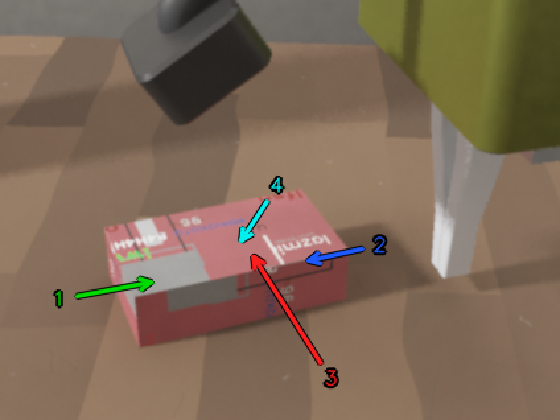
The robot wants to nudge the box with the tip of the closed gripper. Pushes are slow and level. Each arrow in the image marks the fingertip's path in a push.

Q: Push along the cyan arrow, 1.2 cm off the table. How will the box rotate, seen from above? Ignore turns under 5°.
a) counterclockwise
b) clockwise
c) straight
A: b
